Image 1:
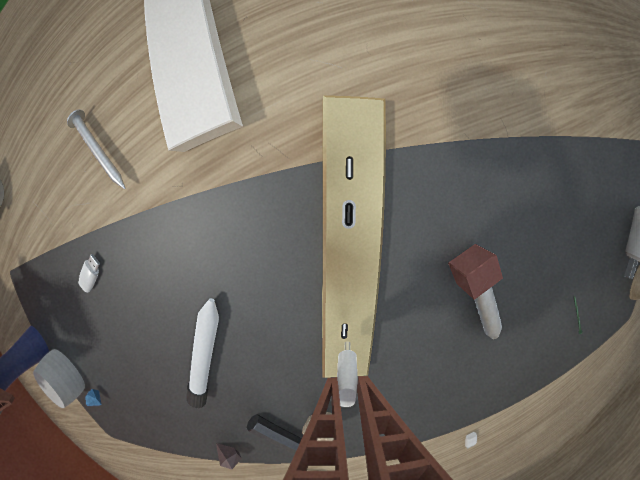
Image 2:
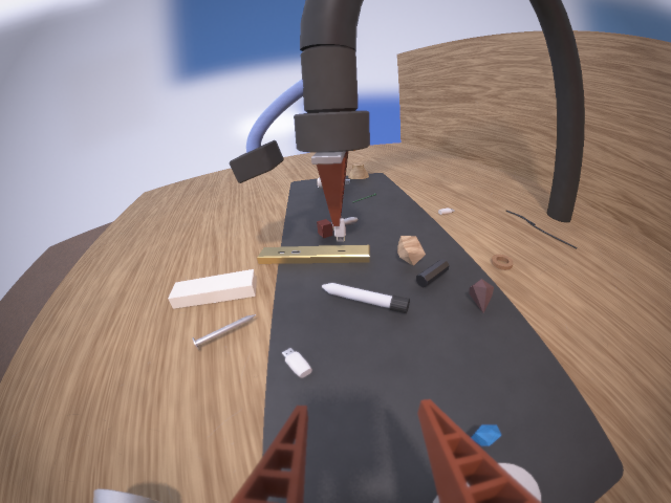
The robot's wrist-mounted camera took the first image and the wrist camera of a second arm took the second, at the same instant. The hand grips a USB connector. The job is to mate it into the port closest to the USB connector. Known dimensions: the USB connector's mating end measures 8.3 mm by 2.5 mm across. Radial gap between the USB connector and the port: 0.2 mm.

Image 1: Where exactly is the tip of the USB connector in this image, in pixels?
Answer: [347, 349]

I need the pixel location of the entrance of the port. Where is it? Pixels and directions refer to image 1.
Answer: [344, 331]

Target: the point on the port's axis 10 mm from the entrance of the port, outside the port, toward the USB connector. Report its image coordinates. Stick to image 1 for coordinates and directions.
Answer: [346, 345]

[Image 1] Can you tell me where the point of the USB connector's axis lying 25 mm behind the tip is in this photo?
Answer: [346, 396]

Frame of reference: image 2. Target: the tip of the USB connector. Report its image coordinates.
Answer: [340, 240]

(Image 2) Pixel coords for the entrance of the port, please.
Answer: [341, 251]

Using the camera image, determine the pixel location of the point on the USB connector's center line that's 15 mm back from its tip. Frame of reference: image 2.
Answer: [339, 228]

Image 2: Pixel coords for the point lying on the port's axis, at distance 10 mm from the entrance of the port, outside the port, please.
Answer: [340, 242]

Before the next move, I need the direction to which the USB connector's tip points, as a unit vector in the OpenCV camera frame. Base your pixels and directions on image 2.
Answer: [0.09, 0.79, 0.61]

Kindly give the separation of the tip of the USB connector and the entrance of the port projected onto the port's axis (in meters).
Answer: 0.0125 m

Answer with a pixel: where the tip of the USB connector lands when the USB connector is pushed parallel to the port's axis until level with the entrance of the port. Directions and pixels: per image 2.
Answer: [341, 251]

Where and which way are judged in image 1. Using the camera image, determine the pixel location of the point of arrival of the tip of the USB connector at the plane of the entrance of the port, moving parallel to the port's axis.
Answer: [344, 331]

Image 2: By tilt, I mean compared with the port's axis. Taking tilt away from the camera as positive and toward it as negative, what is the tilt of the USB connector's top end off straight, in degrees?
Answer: -6°

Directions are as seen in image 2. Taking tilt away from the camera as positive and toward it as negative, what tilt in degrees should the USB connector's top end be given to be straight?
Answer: +6°
